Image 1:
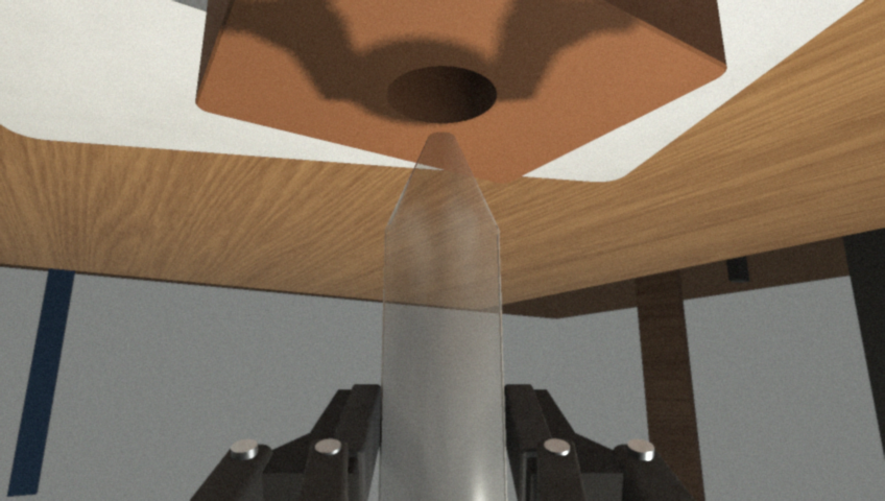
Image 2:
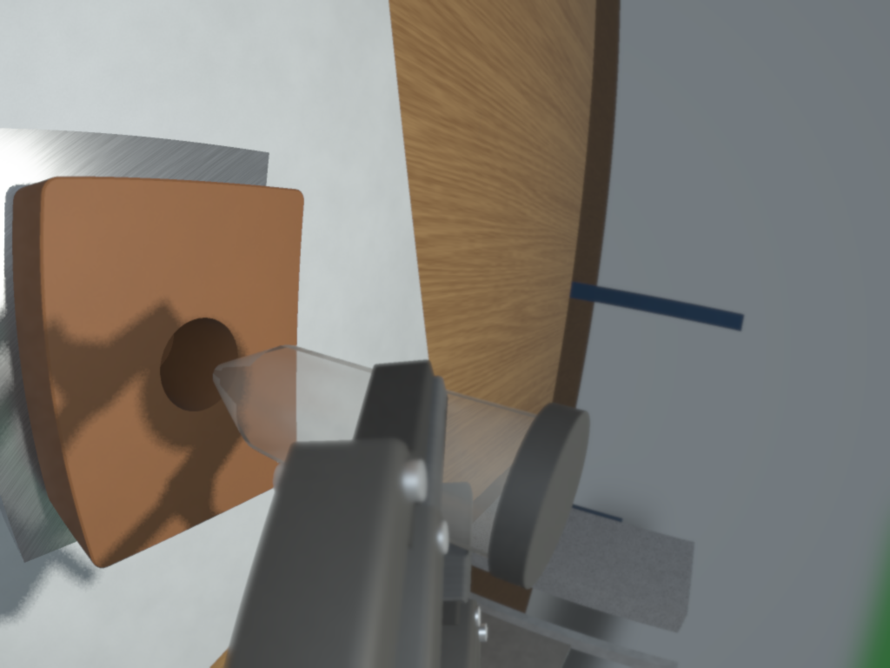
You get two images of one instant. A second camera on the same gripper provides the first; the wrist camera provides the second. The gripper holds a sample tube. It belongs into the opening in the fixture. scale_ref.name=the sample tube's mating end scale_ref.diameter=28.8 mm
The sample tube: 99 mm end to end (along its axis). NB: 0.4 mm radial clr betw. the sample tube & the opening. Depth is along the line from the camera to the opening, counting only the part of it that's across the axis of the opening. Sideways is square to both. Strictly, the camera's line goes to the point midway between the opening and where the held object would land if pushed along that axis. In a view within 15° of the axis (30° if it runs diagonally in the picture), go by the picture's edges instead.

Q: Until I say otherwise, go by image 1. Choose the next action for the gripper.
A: It's lined up and straight, so push it straight in.
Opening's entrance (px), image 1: [442, 97]
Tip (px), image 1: [441, 138]
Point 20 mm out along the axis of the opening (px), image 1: [442, 166]
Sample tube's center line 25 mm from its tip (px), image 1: [441, 228]
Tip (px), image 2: [222, 375]
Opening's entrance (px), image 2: [201, 365]
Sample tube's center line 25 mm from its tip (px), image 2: [278, 399]
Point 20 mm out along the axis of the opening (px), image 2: [238, 382]
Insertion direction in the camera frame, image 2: [-0.86, -0.20, 0.46]
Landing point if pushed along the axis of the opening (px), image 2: [201, 365]
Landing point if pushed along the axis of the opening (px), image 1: [441, 97]
